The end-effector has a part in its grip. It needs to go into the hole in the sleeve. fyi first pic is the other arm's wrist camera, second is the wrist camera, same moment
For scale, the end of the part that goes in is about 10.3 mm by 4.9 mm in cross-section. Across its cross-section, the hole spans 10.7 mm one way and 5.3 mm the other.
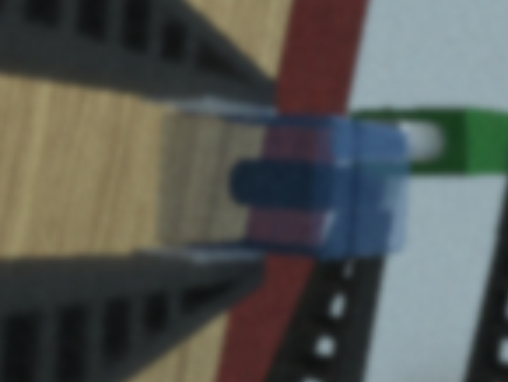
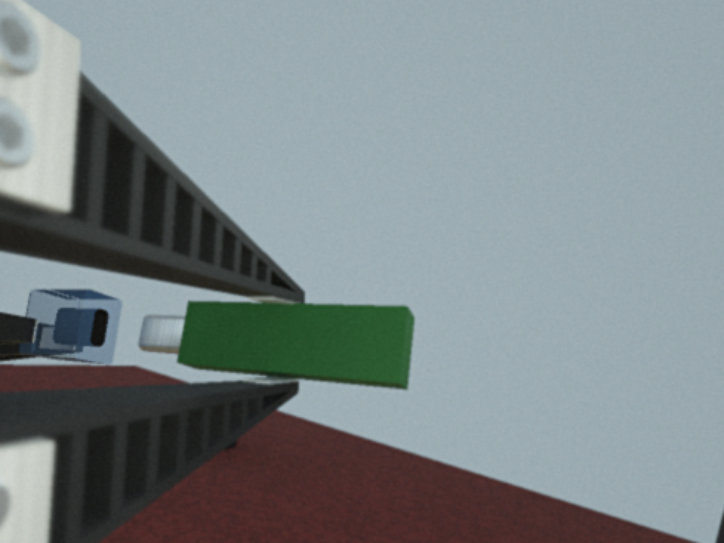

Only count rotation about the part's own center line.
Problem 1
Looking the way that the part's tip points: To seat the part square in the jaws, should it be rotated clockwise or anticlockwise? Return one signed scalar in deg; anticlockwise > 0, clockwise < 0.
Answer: 12
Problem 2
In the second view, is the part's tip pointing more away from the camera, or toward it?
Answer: Away
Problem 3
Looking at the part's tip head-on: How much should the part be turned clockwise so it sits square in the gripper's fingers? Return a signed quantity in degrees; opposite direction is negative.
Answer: 12
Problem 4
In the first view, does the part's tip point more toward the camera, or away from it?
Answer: Toward
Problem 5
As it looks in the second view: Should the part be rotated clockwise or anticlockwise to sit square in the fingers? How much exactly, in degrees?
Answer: 12 degrees anticlockwise
